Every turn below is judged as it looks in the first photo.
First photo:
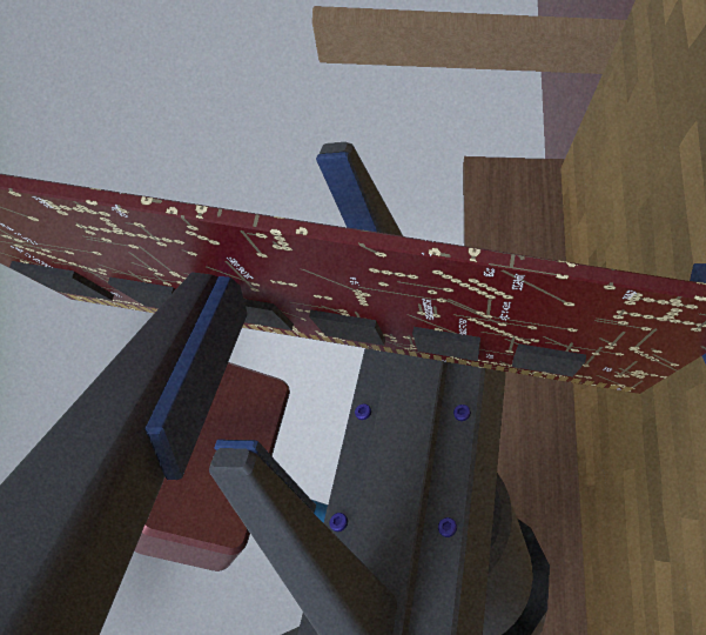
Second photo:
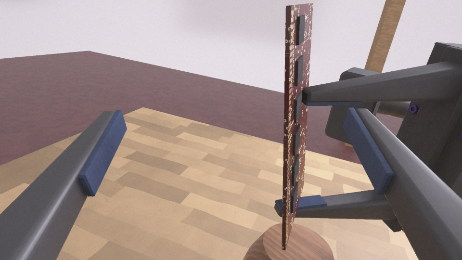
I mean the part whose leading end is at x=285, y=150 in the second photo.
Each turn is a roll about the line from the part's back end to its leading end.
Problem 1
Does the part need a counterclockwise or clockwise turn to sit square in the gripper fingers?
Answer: Counterclockwise
